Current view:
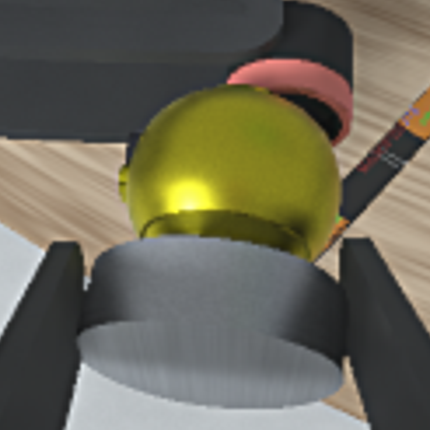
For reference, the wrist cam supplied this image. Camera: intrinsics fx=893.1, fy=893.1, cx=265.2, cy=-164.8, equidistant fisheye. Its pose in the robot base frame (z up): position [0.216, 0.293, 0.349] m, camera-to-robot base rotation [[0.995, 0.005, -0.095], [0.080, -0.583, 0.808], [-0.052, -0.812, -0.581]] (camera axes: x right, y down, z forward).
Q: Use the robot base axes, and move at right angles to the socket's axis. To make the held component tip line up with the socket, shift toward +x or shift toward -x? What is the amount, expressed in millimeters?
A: +x, 8.8 mm

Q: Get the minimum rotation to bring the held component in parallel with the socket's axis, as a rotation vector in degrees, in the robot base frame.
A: [1, 0, 1]

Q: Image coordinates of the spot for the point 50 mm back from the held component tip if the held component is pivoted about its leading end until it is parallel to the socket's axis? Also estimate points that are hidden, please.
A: [219, 327]

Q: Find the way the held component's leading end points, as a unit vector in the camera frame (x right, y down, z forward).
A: [0.10, -0.60, 0.80]

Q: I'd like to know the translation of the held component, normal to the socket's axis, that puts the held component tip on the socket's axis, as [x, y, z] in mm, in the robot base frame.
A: [8.8, 0.2, -5.0]

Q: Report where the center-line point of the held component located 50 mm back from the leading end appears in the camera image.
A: [214, 325]

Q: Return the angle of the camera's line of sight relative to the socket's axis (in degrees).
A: 57°

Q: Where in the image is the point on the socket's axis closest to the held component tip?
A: [286, 125]

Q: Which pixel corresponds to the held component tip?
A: [244, 111]

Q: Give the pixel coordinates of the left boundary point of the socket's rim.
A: [235, 119]

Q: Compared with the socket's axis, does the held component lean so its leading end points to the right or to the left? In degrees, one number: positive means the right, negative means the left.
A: 1

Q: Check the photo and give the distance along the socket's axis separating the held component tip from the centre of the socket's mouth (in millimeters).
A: 0.4 mm

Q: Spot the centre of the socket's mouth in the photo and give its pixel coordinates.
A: [286, 123]

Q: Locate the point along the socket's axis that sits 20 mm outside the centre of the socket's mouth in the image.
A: [280, 203]

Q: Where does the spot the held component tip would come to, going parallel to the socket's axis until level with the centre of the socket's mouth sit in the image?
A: [244, 109]

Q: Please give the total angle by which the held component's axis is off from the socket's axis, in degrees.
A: 2°

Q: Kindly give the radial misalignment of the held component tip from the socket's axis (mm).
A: 10.1 mm
